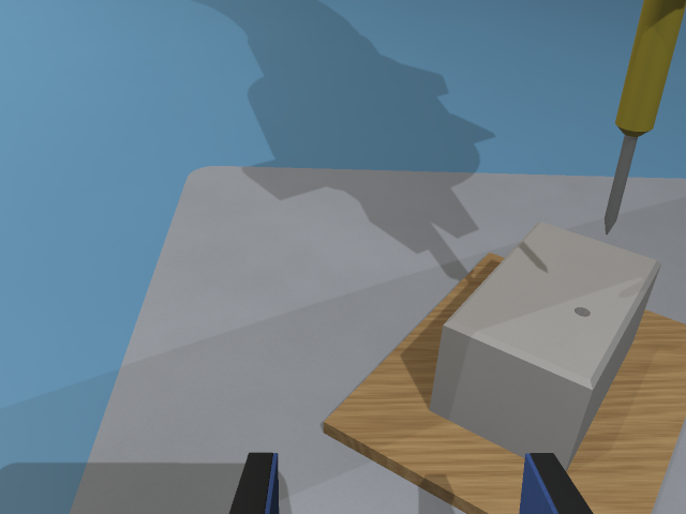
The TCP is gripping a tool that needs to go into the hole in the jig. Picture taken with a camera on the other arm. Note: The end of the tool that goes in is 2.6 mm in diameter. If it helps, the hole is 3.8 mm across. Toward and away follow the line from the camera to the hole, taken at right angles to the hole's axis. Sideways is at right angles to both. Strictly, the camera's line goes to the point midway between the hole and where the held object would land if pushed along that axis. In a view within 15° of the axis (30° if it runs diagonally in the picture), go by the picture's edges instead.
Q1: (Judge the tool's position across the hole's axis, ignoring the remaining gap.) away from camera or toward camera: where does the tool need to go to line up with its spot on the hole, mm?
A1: away from camera, 0.8 mm
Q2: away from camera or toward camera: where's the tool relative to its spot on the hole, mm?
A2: toward camera, 0.8 mm
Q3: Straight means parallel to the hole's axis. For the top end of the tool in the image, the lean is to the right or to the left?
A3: left
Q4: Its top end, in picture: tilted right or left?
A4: left
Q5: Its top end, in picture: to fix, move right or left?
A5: right
